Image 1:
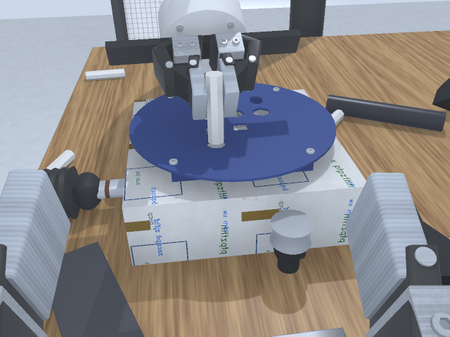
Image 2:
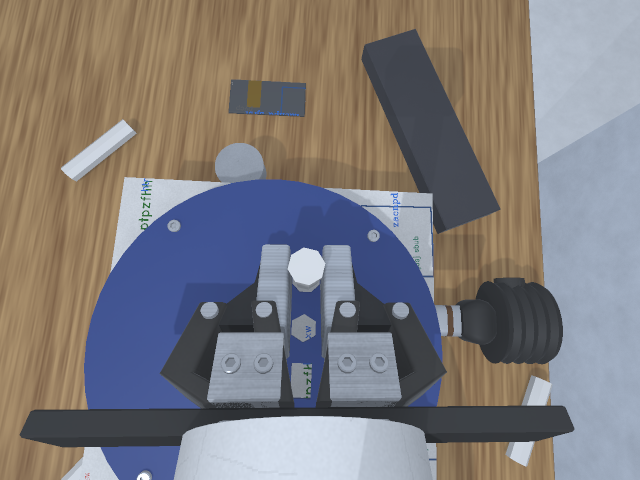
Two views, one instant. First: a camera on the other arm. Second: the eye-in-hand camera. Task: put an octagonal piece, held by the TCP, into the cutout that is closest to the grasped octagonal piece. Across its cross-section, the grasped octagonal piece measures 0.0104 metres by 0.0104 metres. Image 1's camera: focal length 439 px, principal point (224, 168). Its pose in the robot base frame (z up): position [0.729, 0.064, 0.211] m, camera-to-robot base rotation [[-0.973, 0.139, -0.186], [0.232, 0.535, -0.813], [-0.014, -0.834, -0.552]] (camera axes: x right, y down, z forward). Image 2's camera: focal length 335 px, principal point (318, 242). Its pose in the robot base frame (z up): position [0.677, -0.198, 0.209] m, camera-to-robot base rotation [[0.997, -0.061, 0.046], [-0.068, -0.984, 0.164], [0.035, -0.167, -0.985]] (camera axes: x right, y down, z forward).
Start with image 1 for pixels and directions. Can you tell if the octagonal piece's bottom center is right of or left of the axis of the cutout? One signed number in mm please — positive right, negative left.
0
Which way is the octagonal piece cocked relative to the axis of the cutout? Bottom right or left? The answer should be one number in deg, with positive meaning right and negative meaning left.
0
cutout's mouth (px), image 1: (216, 143)
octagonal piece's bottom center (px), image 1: (216, 140)
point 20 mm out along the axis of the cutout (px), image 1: (215, 116)
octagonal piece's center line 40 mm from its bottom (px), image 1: (214, 85)
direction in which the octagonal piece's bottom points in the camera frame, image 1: [0.02, 0.83, 0.55]
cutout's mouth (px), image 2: (306, 278)
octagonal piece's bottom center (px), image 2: (306, 276)
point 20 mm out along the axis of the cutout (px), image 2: (306, 274)
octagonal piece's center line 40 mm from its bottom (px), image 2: (306, 268)
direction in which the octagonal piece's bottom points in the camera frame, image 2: [-0.04, 0.16, 0.99]
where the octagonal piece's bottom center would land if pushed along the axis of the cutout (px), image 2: (306, 277)
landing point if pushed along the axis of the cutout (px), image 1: (216, 143)
